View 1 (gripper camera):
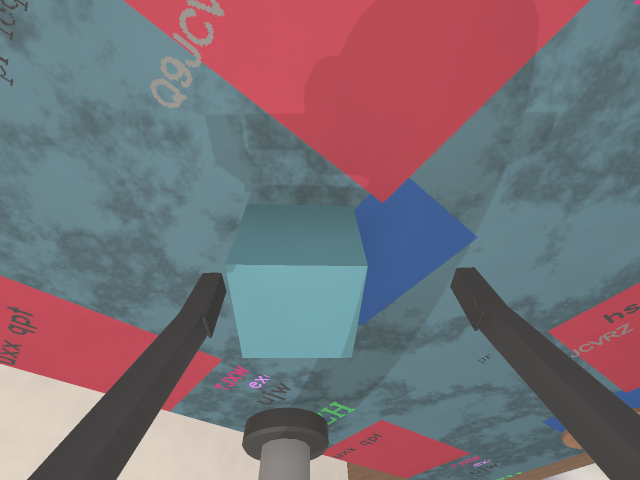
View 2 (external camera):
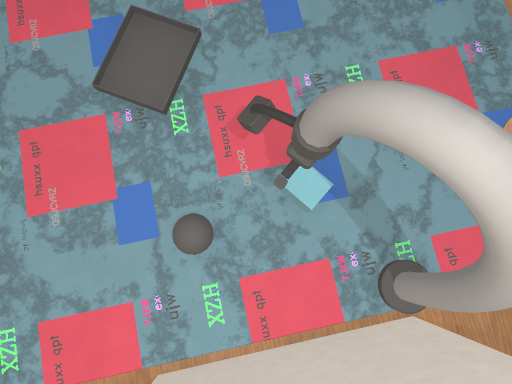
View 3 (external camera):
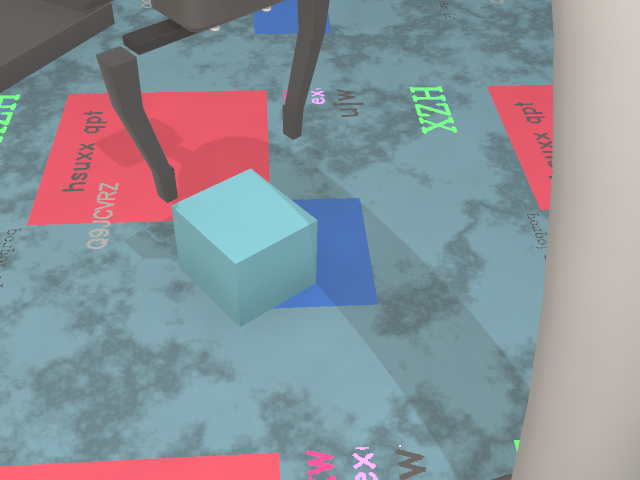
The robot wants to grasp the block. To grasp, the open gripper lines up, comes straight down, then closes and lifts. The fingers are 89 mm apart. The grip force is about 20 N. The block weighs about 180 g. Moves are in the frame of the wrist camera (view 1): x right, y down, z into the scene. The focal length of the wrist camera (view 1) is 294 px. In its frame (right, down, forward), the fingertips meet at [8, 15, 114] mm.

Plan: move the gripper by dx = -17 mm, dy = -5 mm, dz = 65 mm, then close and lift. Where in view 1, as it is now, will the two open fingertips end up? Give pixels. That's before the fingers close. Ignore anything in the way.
[231, 259] and [377, 256]

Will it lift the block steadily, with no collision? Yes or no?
Yes

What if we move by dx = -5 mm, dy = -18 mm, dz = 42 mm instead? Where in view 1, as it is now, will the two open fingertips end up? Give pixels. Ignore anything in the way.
[240, 235] and [407, 232]

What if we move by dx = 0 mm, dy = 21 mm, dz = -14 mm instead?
[210, 351] and [471, 344]

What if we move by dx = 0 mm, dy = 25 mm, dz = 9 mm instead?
[230, 339] and [442, 333]

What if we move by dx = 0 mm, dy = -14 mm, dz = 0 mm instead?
[224, 246] and [452, 242]
